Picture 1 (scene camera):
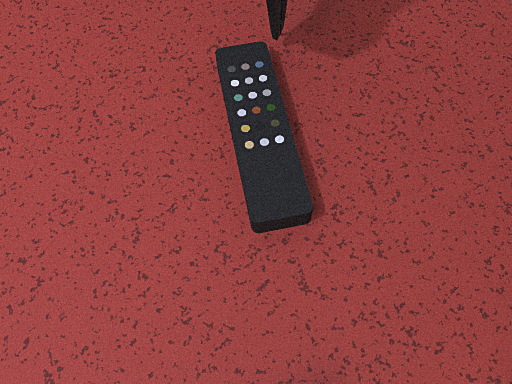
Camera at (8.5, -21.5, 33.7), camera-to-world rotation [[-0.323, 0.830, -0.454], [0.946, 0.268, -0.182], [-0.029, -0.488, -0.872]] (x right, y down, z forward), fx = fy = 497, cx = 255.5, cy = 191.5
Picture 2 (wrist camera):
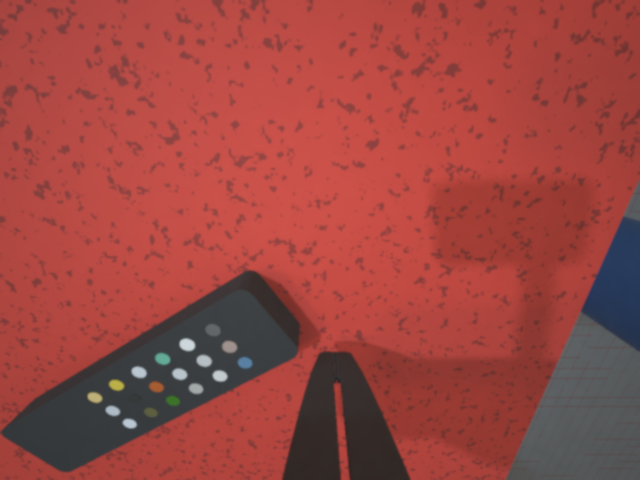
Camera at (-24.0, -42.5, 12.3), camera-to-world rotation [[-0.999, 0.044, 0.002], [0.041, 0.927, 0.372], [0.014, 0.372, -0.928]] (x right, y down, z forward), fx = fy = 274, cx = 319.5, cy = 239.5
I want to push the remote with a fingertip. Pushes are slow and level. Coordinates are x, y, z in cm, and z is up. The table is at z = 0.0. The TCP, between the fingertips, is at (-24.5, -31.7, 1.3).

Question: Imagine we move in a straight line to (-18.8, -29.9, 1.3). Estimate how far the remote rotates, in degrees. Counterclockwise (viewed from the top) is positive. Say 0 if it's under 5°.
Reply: 0
